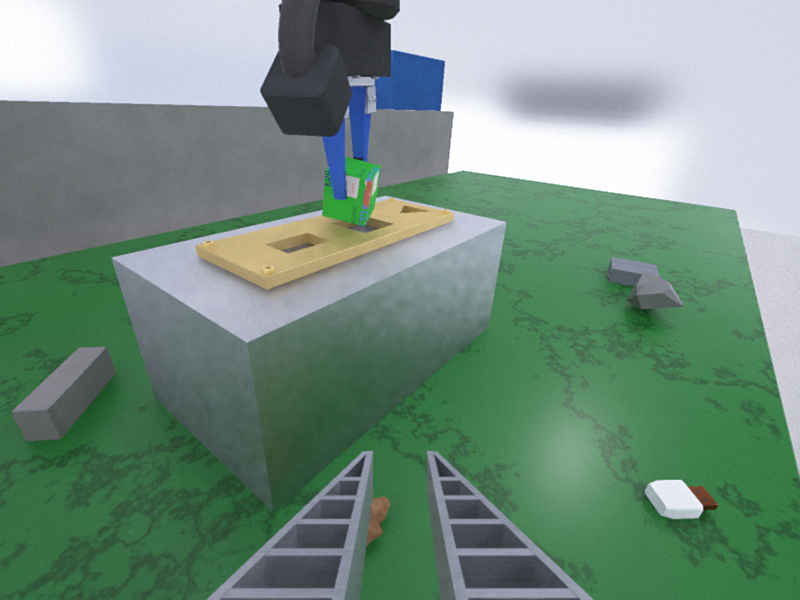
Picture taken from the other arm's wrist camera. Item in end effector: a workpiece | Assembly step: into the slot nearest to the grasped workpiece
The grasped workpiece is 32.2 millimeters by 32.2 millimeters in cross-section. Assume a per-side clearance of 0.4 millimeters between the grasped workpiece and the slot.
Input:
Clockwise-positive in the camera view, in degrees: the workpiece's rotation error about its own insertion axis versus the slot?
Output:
-29°
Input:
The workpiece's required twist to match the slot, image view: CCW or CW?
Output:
CW
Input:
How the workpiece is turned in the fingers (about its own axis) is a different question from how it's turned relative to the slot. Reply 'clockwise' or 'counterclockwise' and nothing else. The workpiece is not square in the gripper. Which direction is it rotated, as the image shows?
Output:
counterclockwise
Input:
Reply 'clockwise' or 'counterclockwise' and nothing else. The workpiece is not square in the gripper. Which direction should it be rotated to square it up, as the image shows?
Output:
clockwise
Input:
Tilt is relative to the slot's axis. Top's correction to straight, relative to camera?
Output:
12° away from the camera.
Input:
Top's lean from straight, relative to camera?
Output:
12° toward the camera.
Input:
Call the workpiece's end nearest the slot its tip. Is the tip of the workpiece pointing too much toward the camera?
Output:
No
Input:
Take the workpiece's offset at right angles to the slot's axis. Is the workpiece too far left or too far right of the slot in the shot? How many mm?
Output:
Left, 11 mm
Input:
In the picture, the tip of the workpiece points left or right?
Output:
left
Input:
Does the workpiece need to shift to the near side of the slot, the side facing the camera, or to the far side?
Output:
near
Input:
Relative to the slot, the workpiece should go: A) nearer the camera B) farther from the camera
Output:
A
